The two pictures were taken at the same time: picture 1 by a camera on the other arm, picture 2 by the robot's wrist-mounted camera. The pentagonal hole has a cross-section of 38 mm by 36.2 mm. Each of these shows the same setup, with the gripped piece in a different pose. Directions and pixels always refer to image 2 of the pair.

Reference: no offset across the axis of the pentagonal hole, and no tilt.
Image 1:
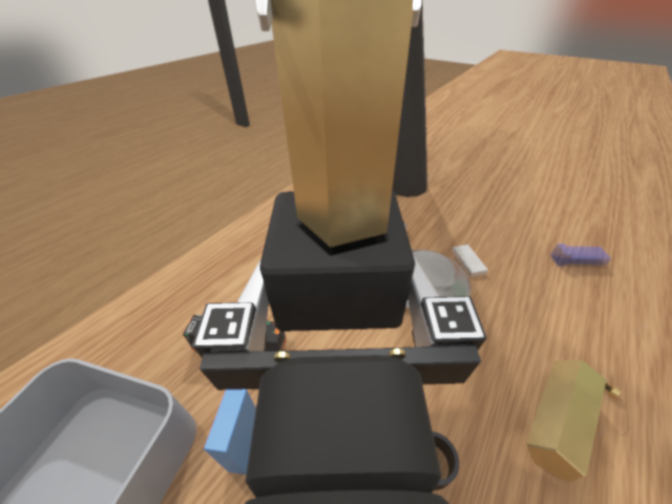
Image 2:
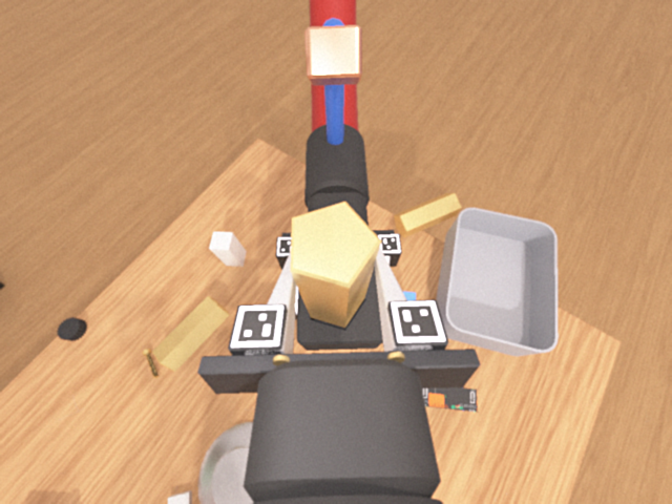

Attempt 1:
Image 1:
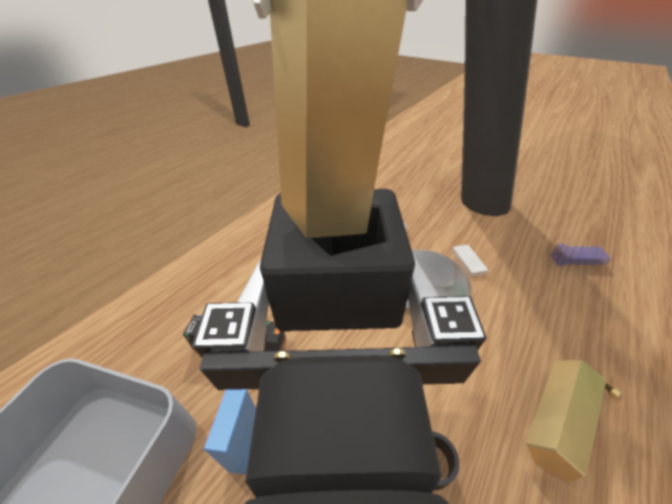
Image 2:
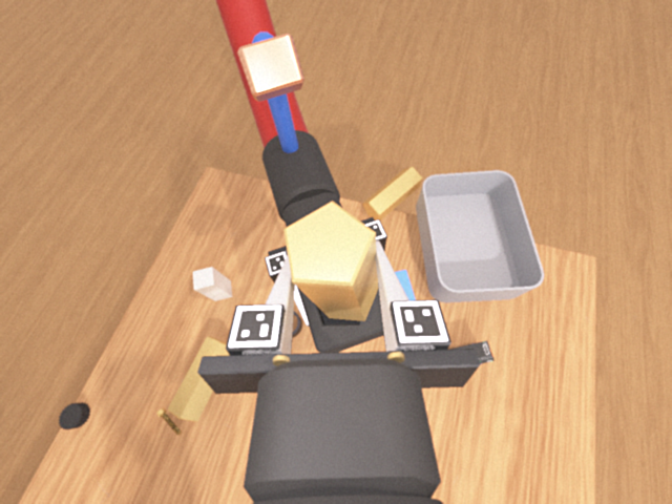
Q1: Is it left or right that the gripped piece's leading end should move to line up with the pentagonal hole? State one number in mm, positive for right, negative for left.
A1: -6.5

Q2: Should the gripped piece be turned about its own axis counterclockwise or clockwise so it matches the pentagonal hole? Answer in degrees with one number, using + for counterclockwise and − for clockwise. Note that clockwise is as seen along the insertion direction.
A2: 7

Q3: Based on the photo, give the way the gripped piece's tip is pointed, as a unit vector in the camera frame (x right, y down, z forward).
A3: [0.14, 0.36, 0.92]

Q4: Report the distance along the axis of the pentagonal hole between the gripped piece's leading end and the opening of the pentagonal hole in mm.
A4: 5.3 mm

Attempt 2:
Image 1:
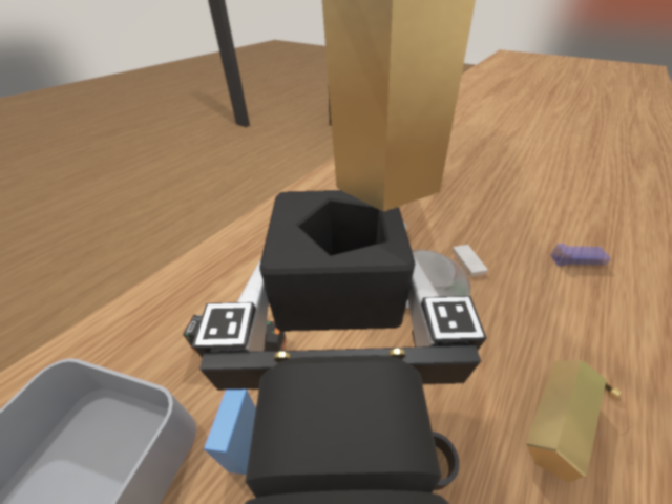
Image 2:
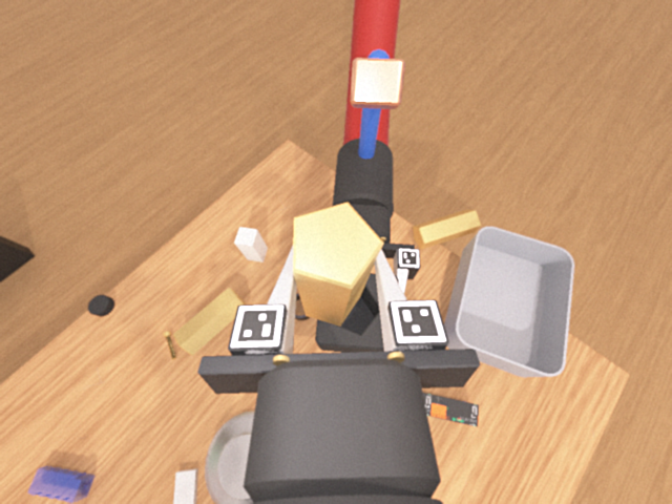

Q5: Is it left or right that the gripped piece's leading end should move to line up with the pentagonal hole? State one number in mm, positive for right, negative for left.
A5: 16.4

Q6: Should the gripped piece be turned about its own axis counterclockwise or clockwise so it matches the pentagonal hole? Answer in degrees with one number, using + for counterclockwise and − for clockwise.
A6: -6

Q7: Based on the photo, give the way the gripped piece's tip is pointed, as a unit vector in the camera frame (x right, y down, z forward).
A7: [-0.04, 0.38, 0.92]

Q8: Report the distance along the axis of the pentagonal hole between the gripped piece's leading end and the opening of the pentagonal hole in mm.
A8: 18.5 mm
